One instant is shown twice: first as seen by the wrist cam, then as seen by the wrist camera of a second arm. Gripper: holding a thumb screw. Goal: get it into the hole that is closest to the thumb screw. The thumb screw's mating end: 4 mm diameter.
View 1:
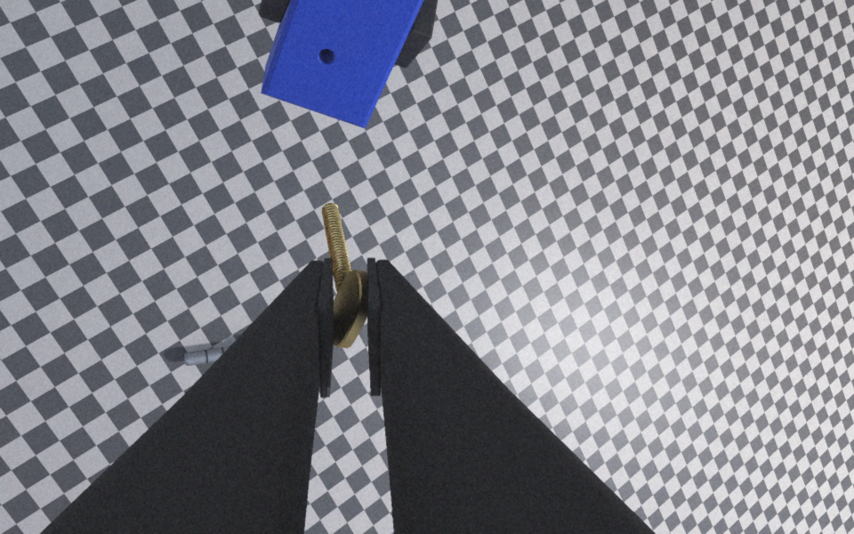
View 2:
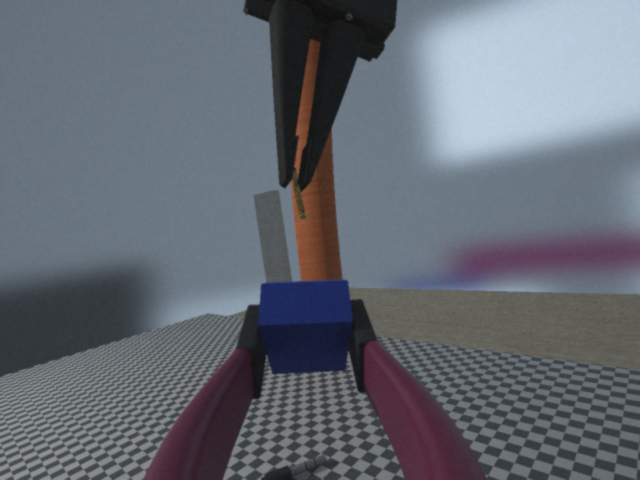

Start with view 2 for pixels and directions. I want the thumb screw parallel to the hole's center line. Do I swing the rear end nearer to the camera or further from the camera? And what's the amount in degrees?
further, 1°
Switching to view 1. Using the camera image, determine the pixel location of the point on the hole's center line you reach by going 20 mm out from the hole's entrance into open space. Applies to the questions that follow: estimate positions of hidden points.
[325, 92]
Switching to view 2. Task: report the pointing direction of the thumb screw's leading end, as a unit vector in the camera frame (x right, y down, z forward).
[0.19, 0.77, -0.61]
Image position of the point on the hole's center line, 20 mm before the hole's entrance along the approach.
[311, 277]
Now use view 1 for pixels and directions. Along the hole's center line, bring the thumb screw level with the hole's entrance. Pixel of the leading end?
[333, 72]
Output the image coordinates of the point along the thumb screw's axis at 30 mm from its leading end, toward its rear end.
[348, 305]
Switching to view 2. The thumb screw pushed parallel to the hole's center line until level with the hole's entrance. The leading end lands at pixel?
[305, 319]
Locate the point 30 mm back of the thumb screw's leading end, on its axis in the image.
[295, 181]
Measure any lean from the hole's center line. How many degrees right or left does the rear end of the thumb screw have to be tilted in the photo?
8° right.
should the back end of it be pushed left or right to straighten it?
right
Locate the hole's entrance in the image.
[312, 315]
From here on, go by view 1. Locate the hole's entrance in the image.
[326, 56]
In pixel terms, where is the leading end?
[329, 208]
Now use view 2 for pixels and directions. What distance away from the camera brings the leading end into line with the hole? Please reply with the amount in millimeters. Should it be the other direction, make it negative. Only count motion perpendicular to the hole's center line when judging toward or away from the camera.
-3.9
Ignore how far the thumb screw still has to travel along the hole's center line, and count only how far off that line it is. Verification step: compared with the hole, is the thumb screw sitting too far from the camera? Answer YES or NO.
YES
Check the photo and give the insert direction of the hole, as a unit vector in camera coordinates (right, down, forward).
[0.05, 0.77, -0.64]
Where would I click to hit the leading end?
[303, 217]
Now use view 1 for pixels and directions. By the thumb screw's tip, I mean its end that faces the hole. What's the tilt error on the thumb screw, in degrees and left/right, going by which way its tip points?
8° left
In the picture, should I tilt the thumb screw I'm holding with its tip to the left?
No
